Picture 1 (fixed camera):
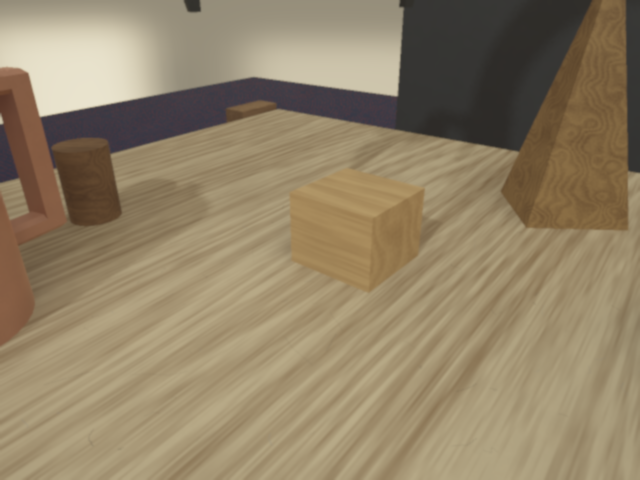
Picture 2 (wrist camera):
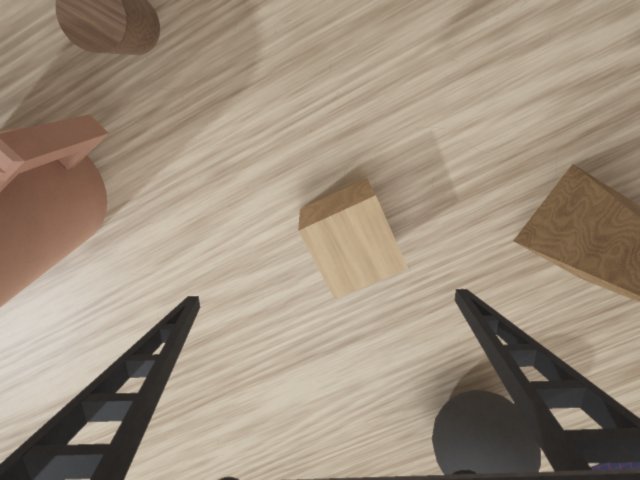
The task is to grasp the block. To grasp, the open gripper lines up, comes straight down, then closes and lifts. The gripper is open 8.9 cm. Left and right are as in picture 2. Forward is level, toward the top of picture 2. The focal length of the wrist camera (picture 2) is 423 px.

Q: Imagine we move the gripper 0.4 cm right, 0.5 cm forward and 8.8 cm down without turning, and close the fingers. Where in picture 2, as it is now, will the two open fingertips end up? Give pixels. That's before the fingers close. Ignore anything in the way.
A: (246, 209) and (412, 205)

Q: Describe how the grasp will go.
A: It slips out as the fingers close.
